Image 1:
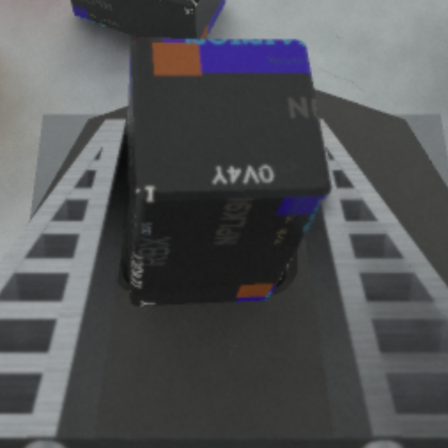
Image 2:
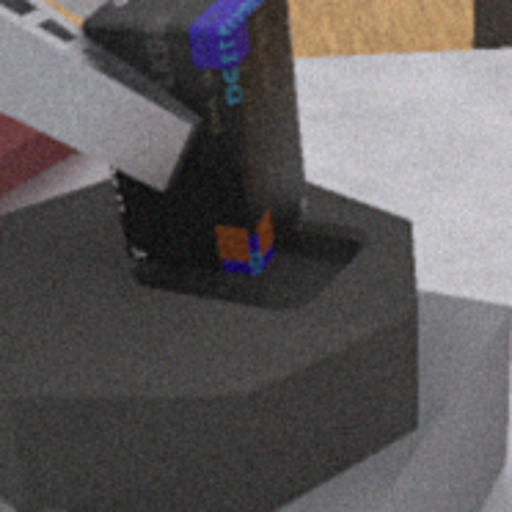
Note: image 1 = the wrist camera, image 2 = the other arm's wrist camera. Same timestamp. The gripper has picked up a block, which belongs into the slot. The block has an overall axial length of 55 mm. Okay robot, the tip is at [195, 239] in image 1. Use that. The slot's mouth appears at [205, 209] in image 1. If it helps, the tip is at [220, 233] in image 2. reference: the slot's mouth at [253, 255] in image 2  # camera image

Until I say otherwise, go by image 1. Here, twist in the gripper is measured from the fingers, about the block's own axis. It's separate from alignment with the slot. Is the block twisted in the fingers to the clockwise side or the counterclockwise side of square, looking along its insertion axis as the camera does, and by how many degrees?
the counterclockwise side, 5.1 degrees
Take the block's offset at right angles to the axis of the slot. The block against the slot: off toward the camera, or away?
toward the camera
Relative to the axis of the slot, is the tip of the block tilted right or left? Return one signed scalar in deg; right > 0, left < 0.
-7.0
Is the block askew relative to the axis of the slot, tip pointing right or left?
left
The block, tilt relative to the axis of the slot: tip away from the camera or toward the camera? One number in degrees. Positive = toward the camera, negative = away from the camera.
0.1
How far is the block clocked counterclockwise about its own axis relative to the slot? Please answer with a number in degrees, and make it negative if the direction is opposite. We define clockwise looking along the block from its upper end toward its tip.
5.1
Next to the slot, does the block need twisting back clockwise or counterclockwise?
clockwise
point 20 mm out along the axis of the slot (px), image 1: [204, 170]
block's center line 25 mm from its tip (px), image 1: [208, 190]
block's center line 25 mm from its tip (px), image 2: [205, 131]
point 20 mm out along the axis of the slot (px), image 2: [247, 170]
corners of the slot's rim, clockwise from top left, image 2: [129, 279], [218, 210], [370, 233], [295, 309]
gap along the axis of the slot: 3.2 mm
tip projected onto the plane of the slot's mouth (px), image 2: [221, 246]
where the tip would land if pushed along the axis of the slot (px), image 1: [196, 244]
